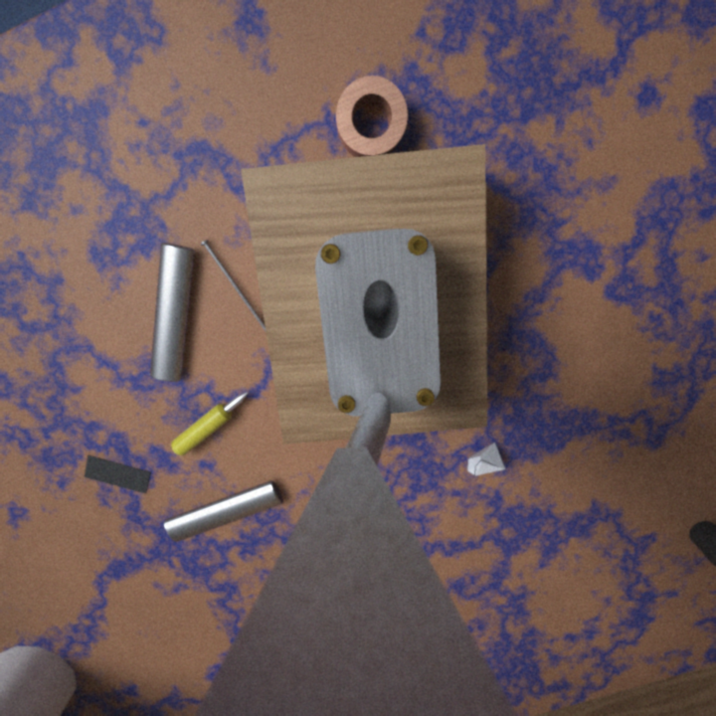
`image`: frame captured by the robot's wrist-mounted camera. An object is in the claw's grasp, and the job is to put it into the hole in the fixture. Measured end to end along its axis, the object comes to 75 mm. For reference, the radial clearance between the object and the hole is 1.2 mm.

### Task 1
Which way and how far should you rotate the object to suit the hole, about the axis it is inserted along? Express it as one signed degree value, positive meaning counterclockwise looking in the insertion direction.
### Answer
+5°
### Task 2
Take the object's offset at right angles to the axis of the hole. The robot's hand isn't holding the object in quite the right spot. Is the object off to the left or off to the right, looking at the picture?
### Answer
It's off to the left.
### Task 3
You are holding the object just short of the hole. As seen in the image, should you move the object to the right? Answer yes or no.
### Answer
Yes
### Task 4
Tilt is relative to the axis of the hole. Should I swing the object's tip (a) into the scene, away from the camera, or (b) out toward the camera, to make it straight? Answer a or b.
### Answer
b
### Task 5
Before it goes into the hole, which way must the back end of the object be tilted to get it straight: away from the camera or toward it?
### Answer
The back end must be tilted 3° away from the camera.
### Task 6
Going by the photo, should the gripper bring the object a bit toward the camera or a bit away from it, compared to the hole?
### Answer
A bit toward the camera, 36.5 mm.
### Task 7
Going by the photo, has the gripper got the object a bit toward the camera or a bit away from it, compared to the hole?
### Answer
A bit away from the camera, 36.5 mm.
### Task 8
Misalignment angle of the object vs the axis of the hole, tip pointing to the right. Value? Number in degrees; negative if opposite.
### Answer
+12
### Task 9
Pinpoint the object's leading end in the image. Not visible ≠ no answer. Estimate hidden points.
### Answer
(378, 414)
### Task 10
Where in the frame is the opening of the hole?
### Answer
(380, 310)
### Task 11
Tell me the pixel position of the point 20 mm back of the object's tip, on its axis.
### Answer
(368, 440)
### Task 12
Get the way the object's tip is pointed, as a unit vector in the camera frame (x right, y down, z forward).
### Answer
[0.21, -0.26, 0.94]
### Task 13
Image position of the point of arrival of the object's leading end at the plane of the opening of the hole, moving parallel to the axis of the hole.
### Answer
(378, 413)
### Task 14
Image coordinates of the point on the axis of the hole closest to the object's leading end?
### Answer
(381, 311)
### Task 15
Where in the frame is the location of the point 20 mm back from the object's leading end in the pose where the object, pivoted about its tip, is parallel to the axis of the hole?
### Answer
(382, 441)
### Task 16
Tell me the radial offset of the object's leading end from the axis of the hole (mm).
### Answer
37.4 mm
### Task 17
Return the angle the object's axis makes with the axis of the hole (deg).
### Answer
12 deg
